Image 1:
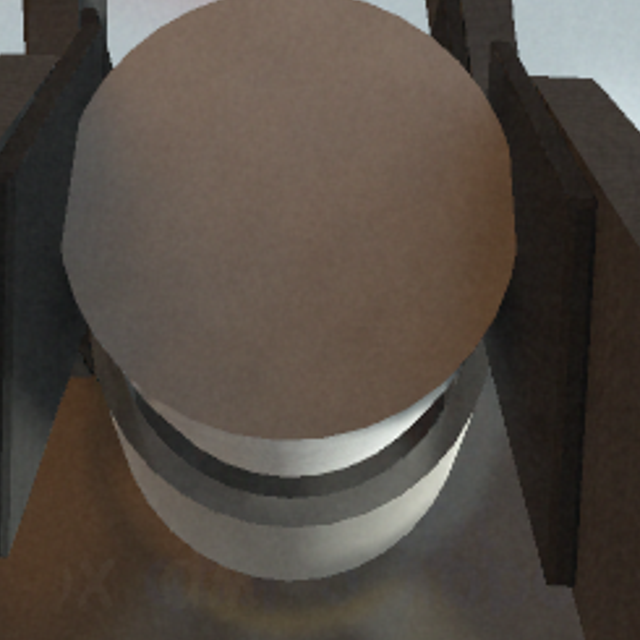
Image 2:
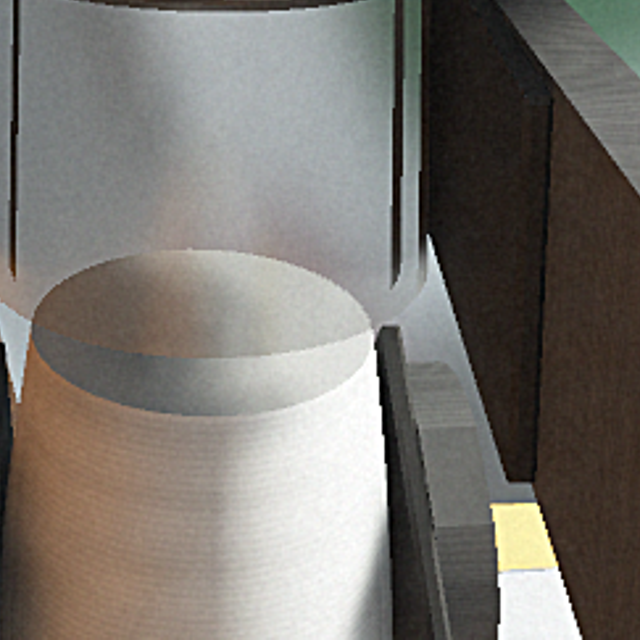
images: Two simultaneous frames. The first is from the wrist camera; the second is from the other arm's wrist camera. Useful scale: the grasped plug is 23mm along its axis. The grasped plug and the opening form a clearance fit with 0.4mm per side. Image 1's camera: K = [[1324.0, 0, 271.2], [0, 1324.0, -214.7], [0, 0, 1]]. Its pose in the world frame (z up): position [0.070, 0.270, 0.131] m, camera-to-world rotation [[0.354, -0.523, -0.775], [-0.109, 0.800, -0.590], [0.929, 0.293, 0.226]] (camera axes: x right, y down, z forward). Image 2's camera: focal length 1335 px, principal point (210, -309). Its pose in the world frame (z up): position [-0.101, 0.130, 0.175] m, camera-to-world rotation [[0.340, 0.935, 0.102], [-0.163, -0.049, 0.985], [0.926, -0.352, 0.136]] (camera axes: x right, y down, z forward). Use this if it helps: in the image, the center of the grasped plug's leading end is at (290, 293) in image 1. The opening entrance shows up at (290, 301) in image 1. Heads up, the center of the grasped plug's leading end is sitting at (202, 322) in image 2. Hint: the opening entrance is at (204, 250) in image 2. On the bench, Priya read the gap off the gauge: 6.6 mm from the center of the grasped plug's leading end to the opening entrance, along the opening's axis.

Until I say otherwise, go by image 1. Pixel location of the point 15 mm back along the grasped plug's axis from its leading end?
(289, 231)
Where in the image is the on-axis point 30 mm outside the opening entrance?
(292, 162)
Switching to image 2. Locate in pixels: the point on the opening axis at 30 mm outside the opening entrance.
(199, 617)
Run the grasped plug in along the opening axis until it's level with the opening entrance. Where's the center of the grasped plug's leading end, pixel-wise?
(203, 243)
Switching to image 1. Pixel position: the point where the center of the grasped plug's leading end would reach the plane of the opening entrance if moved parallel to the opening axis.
(290, 319)
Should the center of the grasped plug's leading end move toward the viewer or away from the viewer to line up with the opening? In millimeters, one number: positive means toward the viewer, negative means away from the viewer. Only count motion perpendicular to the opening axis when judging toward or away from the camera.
-1.6
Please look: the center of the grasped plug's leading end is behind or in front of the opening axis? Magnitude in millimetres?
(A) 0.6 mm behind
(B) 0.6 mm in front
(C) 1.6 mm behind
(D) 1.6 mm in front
D
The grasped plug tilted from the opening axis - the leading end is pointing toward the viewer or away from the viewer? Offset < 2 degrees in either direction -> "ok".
ok
